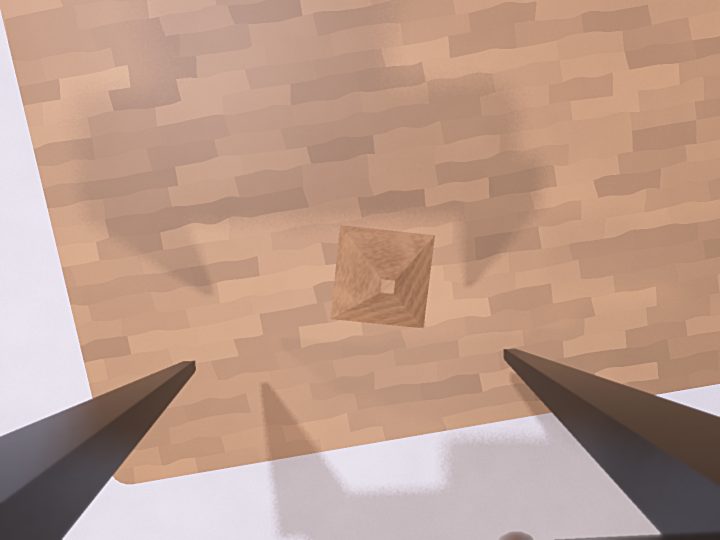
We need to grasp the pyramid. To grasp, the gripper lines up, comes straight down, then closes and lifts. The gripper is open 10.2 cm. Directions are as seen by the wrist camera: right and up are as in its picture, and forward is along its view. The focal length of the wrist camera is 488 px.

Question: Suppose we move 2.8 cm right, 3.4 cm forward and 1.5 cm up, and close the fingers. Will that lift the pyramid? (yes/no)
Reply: no
